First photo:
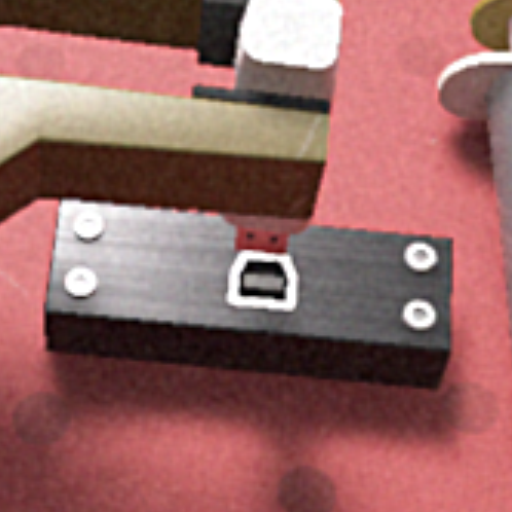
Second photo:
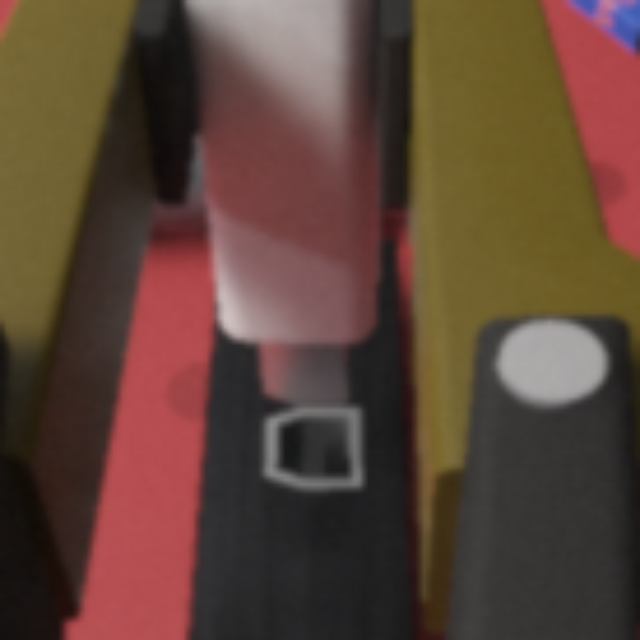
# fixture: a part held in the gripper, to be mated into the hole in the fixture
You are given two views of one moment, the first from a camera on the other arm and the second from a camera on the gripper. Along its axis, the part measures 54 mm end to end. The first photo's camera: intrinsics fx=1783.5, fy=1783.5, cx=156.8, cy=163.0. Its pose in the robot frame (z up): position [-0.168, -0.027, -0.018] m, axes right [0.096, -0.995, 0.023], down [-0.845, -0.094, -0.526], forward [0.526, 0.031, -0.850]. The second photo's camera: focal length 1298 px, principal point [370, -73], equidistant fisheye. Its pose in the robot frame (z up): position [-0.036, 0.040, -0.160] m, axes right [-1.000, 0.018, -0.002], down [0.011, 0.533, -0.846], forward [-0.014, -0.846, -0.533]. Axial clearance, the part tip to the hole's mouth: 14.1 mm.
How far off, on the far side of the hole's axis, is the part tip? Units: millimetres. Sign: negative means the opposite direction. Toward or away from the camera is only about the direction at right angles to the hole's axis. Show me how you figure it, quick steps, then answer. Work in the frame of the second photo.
The second photo: tip at [306, 372], hole at [313, 447]
The first photo: tip at [262, 234], hole at [263, 279]
Let g be the gap along the axis, d the offset away from the second photo's camera, and s the offset to the right in the second photo
s ≈ -0.2 mm
In the second photo it looks 7.0 mm out along the axis: 0.57 g + 0.82 d = 7.0
In the first photo it looks -1.3 mm across the axis (right is positive): 0.99 d + 0.13 s = -1.3
Solving: g = 14.1 mm, d = -1.3 mm
Answer: -1.3
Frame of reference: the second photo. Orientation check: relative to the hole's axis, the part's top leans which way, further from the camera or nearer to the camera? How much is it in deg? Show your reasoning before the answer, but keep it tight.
Tip at [306, 372]
30 mm back along its center line: [293, 132]
If it were straight, that would be at [293, 132]
The difference has a component of 0.0 px nearer to the camera
At about 8.5 px/mm, that's 0.0 / 8.5 = 0.0 mm
Its top leans asin(0.0 / 30) = 0° that way
Answer: 0°
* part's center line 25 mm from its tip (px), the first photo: [275, 148]
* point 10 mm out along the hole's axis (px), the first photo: [268, 249]
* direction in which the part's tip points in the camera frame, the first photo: [-0.02, 0.53, 0.85]
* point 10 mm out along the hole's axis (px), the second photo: [309, 388]
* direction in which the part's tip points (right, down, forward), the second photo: [0.00, 0.85, 0.53]
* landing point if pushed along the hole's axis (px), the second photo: [311, 457]
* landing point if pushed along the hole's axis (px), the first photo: [255, 277]
